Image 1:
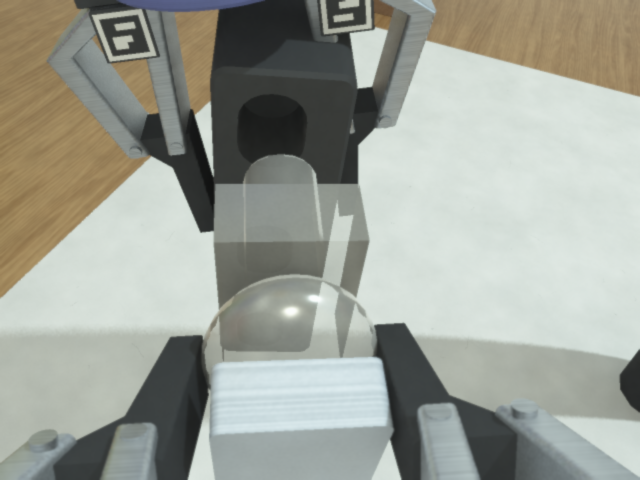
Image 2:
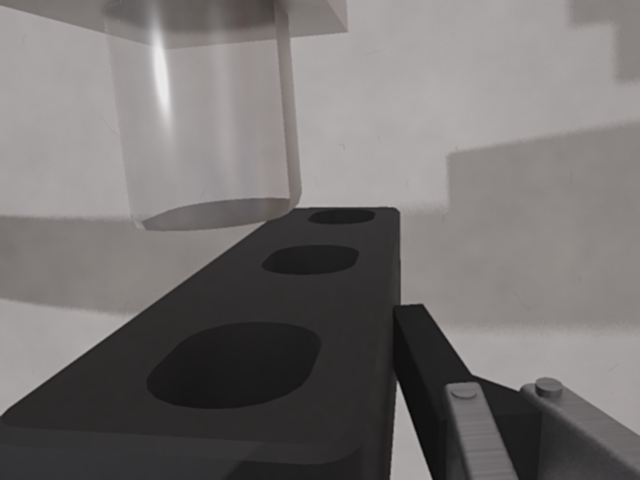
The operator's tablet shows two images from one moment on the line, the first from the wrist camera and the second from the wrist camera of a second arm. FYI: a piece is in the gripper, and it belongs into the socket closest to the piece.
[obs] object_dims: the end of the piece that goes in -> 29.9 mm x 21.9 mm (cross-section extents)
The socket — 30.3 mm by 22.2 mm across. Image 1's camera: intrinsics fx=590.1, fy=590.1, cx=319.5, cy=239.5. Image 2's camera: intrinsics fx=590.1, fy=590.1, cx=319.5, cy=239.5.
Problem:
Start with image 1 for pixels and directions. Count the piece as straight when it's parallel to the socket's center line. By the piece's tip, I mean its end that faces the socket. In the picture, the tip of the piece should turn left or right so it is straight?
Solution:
right
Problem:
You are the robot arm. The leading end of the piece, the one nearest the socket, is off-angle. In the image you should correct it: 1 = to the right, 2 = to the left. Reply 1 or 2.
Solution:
1
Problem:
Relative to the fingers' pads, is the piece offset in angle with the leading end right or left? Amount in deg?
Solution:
1° left
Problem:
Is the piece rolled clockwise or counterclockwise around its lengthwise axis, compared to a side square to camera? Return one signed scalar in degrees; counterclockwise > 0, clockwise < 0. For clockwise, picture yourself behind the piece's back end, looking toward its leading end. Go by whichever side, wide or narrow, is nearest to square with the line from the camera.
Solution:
-4
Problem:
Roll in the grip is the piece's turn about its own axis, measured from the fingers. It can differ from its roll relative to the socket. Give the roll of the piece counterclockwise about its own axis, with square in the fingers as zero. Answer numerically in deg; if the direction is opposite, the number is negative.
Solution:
-5
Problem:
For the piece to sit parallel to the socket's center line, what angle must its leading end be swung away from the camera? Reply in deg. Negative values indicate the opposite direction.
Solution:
0
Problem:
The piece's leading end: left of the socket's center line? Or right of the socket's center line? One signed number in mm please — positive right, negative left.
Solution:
+2.5
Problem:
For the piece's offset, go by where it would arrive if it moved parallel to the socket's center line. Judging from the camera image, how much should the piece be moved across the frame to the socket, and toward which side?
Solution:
2.5 mm toward the left
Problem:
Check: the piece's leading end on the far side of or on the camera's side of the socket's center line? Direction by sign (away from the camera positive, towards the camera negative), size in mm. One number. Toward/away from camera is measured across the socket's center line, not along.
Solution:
+5.1
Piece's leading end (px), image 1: (279, 189)
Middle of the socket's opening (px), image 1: (271, 133)
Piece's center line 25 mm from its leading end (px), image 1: (283, 252)
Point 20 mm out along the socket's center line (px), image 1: (271, 176)
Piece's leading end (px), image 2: (223, 211)
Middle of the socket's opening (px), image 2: (239, 357)
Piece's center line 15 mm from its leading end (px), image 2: (212, 106)
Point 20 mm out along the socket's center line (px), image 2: (231, 221)
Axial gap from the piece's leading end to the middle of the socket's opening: 20.5 mm
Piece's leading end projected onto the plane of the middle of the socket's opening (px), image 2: (232, 344)
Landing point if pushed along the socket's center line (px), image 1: (279, 145)
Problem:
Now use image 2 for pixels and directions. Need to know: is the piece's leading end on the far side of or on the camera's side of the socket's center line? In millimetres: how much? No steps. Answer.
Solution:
5.6 mm to the far side
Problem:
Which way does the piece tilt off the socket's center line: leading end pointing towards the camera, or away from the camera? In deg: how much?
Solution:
1° towards
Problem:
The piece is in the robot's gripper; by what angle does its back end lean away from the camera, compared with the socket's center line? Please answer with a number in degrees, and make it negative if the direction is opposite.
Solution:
+1
